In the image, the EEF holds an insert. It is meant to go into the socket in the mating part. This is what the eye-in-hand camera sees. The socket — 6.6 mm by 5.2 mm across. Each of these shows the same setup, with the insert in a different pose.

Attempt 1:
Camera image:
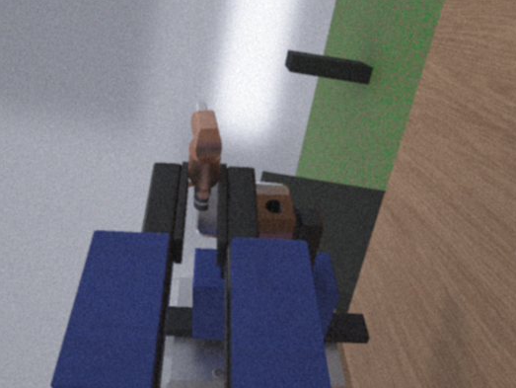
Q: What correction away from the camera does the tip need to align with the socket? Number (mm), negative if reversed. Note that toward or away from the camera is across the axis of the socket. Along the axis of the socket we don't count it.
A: 7
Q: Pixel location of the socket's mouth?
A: [275, 206]
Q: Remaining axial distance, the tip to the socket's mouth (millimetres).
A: 4 mm

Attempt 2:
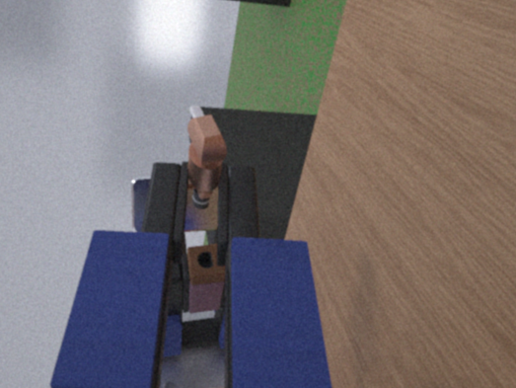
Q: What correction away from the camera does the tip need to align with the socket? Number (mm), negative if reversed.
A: -7
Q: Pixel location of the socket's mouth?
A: [206, 259]
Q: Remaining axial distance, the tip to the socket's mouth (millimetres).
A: 27 mm

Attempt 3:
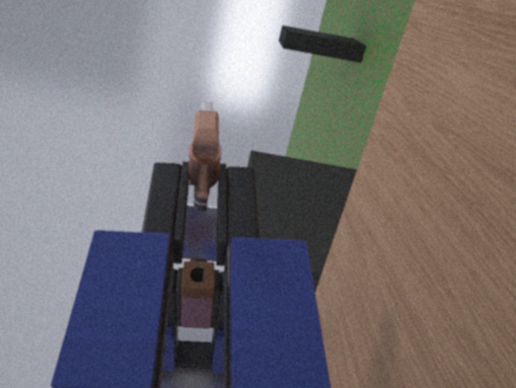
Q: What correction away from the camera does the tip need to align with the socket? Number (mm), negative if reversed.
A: 0
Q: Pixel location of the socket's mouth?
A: [198, 274]
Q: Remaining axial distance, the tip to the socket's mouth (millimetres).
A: 44 mm

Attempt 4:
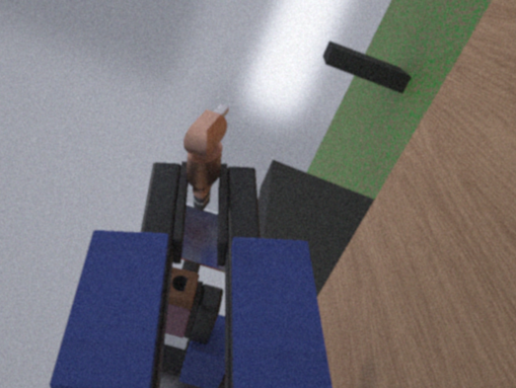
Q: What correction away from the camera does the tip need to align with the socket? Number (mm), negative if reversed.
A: -5
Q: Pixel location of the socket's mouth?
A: [180, 283]
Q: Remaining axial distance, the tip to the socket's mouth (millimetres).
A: 44 mm

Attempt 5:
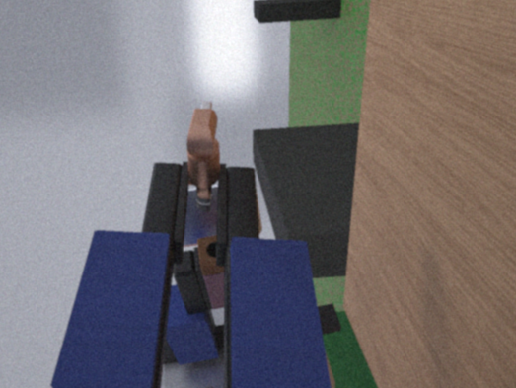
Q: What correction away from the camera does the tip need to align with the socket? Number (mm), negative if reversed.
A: -1
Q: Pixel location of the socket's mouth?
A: [215, 249]
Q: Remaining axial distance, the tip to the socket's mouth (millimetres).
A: 24 mm

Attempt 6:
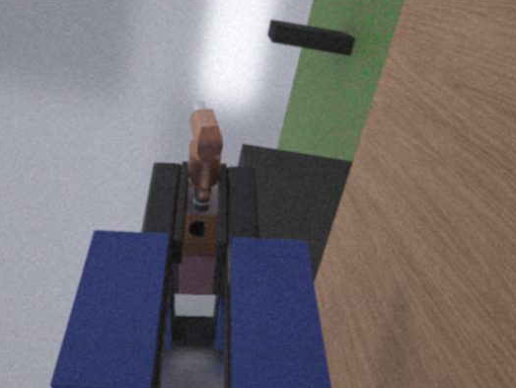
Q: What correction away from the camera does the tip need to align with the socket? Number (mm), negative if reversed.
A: -3
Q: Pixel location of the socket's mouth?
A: [198, 228]
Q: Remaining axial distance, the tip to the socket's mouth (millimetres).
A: 9 mm

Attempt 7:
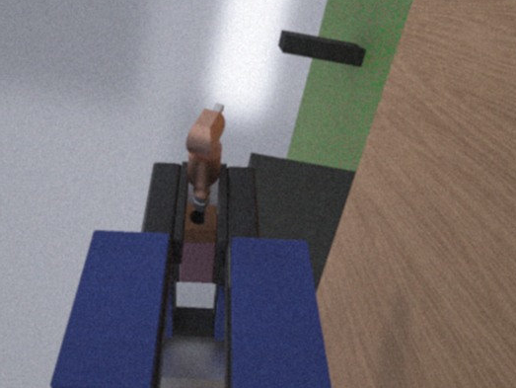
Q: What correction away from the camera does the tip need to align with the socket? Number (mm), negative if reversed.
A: 4
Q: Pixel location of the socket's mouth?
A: [199, 217]
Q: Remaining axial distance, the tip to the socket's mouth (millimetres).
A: 11 mm

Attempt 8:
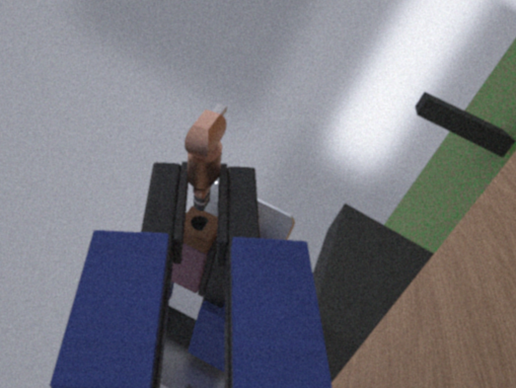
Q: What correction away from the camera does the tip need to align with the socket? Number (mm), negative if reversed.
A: 2
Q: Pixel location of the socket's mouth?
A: [200, 223]
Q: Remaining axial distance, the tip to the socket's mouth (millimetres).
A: 12 mm
